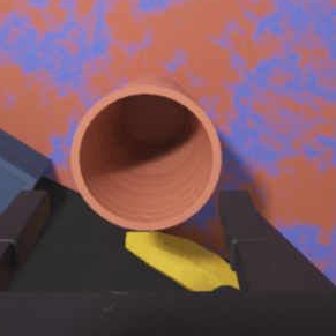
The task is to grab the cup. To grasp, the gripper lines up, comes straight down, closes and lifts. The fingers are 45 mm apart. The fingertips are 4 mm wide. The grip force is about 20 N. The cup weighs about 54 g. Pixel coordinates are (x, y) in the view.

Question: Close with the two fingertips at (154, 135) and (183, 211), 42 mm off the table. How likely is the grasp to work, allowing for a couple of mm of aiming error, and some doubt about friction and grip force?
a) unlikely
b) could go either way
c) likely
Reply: c
